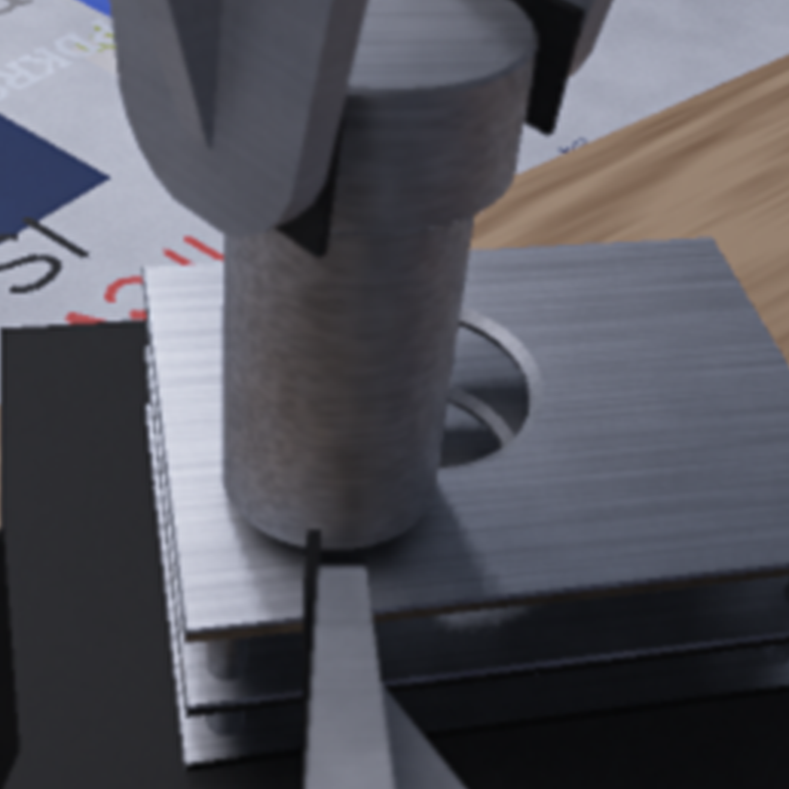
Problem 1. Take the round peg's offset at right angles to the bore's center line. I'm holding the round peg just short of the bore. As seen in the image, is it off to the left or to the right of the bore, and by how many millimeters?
To the left, 10.0 mm
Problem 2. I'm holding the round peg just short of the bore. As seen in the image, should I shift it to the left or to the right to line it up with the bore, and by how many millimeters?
To the right, 10.0 mm
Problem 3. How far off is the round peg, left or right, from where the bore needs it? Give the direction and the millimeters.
10.0 mm left
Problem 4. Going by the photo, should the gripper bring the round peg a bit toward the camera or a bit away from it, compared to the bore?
A bit away from the camera, 20.3 mm.
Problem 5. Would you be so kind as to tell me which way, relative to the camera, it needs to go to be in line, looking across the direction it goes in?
Away from the camera
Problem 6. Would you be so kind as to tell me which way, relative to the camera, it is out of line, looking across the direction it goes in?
Toward the camera
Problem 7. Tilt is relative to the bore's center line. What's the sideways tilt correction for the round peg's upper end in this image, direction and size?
Right, 1.6°
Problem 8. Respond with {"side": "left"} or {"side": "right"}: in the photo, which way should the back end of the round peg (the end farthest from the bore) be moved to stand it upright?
{"side": "right"}
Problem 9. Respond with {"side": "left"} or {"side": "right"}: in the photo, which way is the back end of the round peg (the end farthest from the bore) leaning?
{"side": "left"}
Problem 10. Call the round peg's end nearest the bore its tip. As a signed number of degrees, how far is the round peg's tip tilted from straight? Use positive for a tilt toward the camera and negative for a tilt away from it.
+7.0°
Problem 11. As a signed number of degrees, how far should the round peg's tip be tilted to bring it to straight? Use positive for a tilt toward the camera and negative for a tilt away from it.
-7.0°
